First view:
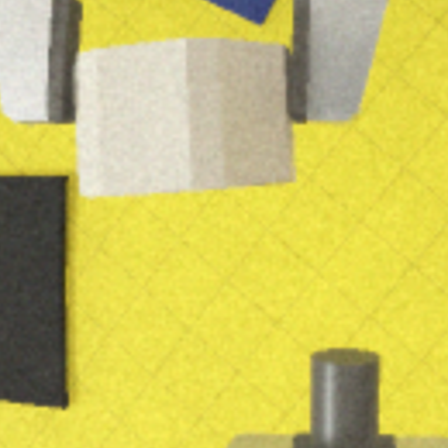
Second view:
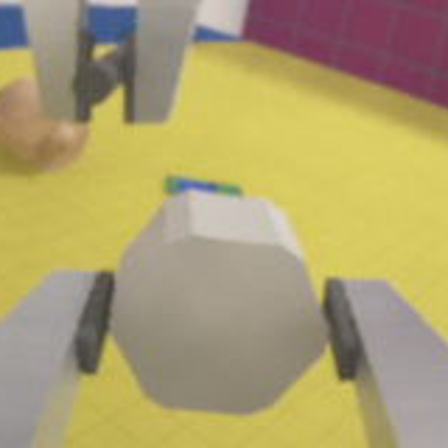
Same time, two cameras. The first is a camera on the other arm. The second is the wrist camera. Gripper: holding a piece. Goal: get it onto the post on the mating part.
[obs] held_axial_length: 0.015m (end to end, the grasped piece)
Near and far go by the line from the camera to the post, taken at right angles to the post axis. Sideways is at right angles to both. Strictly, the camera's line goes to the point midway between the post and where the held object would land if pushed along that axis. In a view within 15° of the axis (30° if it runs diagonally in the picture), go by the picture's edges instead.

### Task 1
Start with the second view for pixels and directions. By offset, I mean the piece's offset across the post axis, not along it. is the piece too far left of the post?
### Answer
no
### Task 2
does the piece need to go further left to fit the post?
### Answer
yes
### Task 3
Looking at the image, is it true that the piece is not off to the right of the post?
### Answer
No
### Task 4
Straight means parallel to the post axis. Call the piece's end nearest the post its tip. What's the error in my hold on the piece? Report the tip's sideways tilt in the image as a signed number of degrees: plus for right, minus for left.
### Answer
-3.9°
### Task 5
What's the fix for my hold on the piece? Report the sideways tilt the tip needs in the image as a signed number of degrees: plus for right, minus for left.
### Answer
3.9°
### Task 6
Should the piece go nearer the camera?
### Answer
Yes
